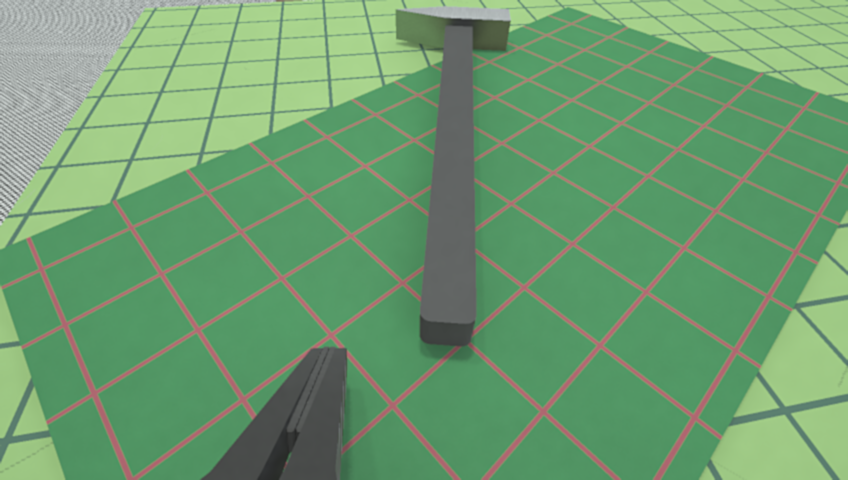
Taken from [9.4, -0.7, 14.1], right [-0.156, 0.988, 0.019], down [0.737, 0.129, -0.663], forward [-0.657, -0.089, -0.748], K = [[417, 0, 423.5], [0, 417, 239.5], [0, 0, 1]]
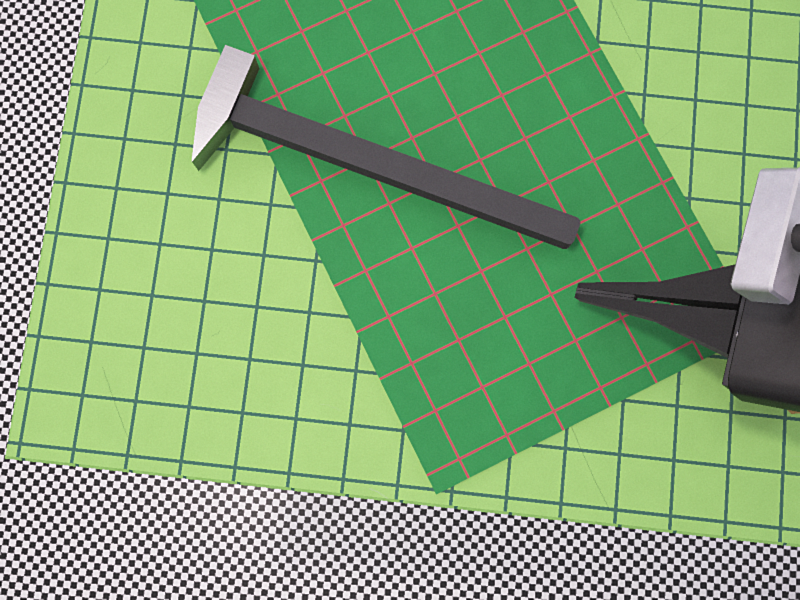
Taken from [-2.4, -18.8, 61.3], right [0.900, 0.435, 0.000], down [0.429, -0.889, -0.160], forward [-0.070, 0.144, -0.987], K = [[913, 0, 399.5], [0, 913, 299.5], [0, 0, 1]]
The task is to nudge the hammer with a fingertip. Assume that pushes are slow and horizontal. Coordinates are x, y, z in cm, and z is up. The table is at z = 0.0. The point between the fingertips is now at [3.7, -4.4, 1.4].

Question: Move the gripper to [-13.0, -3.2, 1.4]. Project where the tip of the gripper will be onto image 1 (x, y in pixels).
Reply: [436, 95]

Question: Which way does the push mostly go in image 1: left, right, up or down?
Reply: up

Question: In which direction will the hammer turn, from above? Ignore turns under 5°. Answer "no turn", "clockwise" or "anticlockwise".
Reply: no turn
